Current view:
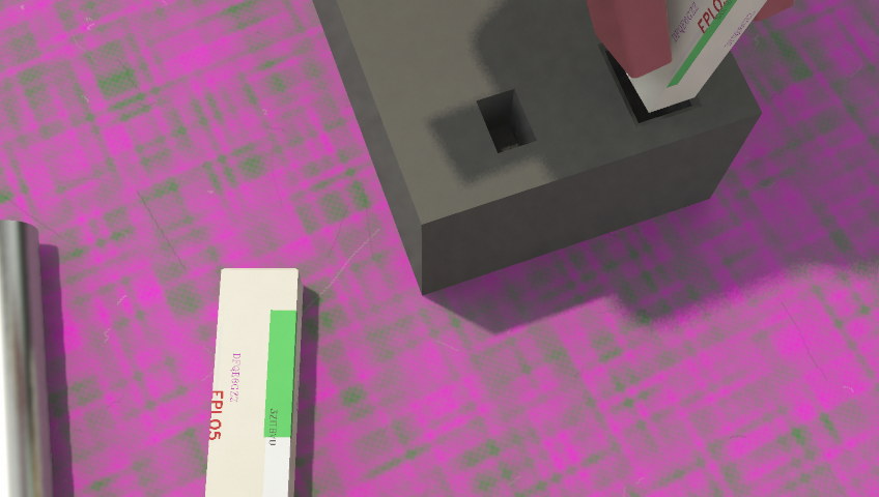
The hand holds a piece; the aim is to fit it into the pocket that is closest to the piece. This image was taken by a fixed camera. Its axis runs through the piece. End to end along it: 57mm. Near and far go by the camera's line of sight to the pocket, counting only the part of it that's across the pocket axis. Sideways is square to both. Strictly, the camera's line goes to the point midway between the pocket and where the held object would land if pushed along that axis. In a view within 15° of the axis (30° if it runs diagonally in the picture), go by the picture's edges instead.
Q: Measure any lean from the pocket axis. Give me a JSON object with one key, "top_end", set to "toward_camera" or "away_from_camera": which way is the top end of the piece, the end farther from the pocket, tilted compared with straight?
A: {"top_end": "away_from_camera"}
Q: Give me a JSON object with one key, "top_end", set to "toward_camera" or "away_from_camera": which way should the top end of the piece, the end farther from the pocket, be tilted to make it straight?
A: {"top_end": "toward_camera"}
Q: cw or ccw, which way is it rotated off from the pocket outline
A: ccw
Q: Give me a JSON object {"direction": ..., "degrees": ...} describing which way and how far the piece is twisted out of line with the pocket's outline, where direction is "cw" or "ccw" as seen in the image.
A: {"direction": "ccw", "degrees": 5}
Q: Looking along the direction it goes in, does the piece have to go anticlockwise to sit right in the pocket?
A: No
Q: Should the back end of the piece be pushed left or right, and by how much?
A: Left, 8°
